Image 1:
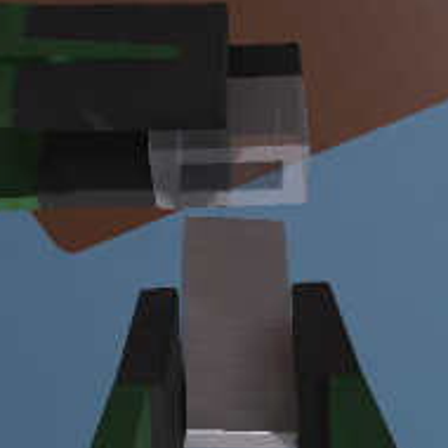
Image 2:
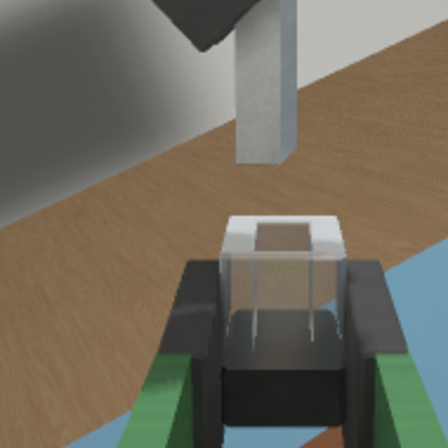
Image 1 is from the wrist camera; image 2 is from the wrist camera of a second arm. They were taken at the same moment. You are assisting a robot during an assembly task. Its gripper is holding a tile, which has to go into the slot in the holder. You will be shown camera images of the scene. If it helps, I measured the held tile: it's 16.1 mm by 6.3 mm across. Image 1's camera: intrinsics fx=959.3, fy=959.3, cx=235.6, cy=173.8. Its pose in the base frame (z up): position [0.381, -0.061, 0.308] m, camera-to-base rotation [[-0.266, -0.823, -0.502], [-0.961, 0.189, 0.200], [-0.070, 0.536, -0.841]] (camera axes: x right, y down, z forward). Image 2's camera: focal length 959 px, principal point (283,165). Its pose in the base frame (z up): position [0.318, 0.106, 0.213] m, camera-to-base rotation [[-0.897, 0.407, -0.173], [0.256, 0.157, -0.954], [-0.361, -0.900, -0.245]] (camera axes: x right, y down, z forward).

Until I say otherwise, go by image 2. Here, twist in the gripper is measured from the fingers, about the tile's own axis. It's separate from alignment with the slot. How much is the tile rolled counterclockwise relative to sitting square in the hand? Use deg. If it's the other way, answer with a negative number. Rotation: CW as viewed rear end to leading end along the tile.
-8
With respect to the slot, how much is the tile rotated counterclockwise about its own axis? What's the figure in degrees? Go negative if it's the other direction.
-8
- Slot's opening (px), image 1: (230,178)
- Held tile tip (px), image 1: (232,228)
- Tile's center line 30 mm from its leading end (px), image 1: (239,401)
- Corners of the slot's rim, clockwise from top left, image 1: (176,165), (282,161), (282,189), (180,193)
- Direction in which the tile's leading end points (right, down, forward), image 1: [-0.03, -0.80, 0.59]
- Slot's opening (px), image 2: (283,235)
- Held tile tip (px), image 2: (267,156)
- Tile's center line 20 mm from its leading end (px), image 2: (267,16)
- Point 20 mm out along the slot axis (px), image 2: (283,99)
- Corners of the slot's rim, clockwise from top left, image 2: (257,221), (309,221), (313,250), (253,250)
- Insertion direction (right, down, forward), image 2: [0.00, 0.99, 0.16]
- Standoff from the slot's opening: 11.7 mm
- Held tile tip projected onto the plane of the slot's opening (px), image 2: (268,235)
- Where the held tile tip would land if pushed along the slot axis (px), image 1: (230,170)
